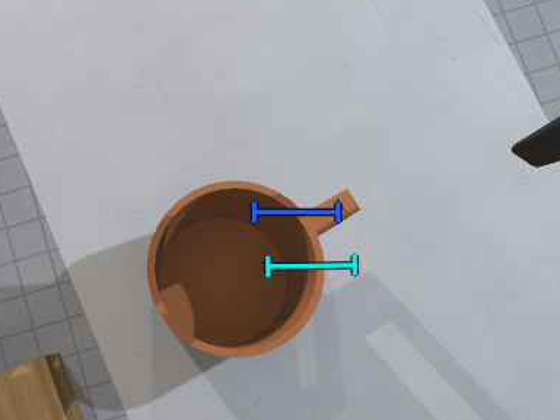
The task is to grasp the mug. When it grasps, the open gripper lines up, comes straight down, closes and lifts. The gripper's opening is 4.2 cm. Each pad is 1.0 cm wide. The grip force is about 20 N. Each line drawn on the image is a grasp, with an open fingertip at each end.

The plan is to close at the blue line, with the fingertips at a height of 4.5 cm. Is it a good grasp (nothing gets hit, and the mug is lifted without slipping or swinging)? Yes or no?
No
